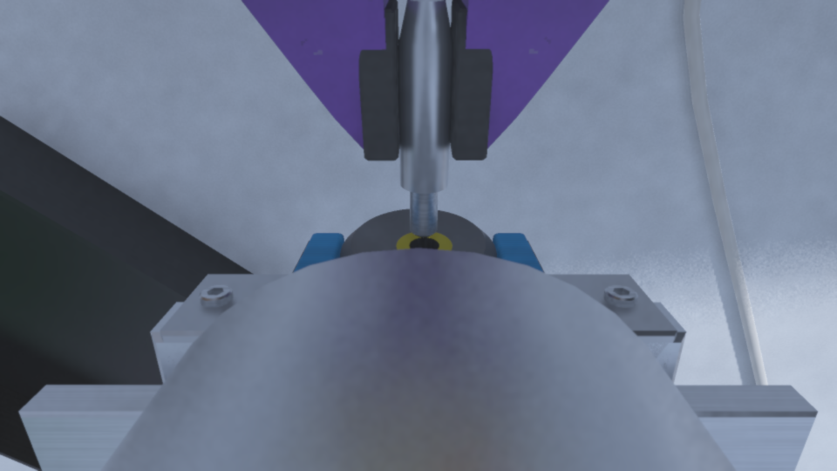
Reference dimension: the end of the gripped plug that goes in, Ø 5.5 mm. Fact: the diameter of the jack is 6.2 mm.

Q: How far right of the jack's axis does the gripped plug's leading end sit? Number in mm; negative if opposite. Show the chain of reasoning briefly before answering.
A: Leading end at (423, 232), jack at (424, 245)
Gap along the axis ≈ 3.0 mm
Pushed straight in, it lands at (423, 245)
Its miss has a component of 1.0 px left
Scale that way ≈ 4.88 px/mm
Offset = 1.0 / 4.88 = 0.2 mm
Answer: -0.2
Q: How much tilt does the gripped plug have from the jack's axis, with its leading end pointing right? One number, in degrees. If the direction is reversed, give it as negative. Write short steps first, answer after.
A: Leading end at (423, 232)
30 mm back along its center line: (425, 81)
If it were straight, that would be at (424, 81)
The difference has a component of 1.0 px right
At about 5.88 px/mm, that's 1.0 / 5.88 = 0.2 mm
Its rear end leans asin(0.2 / 30) = 0° that way
Answer: 0
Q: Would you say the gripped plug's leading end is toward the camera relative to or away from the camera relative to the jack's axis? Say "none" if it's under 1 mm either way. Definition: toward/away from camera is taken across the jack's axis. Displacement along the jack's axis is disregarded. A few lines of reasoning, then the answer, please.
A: Leading end at (423, 232), jack at (424, 245)
Gap along the axis ≈ 3.0 mm
Pushed straight in, it lands at (423, 245)
Its miss has a component of 0.2 px away from the camera
Scale that way ≈ 2.62 px/mm
Offset = 0.2 / 2.62 = 0.1 mm
Answer: none
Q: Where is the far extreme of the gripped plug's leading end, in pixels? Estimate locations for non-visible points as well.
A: (423, 227)
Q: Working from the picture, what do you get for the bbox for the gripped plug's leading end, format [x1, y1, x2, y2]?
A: [414, 227, 432, 237]
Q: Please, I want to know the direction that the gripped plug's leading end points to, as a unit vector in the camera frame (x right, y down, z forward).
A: [-0.01, 0.85, 0.52]
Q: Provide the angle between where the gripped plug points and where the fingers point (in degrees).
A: 1°
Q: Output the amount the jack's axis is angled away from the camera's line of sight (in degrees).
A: 58°
